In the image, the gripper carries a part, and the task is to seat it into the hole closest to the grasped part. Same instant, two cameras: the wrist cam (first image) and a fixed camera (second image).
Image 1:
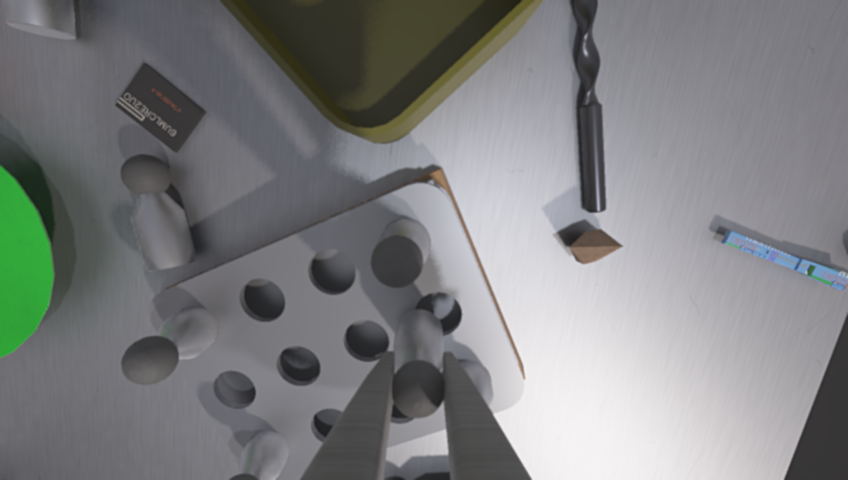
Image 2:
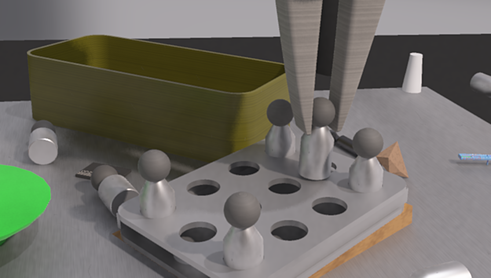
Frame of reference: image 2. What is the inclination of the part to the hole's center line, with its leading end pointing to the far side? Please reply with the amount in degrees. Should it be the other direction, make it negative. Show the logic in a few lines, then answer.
If it were straight, the part would be seen about 62° from end-on
It's seen about 64° from end-on
Its tail end leans 64 - 62 = 2° to the far side, so its leading end points to the near side
Answer: -2
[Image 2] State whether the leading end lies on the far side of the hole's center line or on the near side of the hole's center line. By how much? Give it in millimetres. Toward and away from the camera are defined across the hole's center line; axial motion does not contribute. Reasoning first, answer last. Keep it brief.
Image 2: leading end at [314, 172], hole at [320, 166]
Image 1: leading end at [419, 330], hole at [438, 314]
Let g be the gap along the axis, d the offset away from image 2's camera, and s the offset to the right in image 2
s ≈ -3.9 mm
In image 2 it looks -4.2 mm out along the axis: 0.89 g + 0.46 d = -4.2
In image 1 it looks 7.6 mm out along the axis: 0.41 g - 0.82 d + 0.39 s = 7.6
Solving: g = 0.8 mm, d = -10.7 mm
Answer: near side, 10.7 mm
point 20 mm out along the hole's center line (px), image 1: [437, 336]
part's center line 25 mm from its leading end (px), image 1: [418, 361]
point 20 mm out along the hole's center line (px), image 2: [321, 139]
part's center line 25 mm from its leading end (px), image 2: [317, 137]
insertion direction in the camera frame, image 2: [0.02, 0.91, 0.42]
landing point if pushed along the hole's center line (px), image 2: [314, 174]
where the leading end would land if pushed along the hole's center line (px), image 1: [419, 329]
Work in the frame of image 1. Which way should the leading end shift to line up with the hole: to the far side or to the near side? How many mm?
near side, 8.4 mm
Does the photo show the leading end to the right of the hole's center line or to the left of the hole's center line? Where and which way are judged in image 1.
left
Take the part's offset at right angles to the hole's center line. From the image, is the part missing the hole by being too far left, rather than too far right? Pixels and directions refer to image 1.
Yes
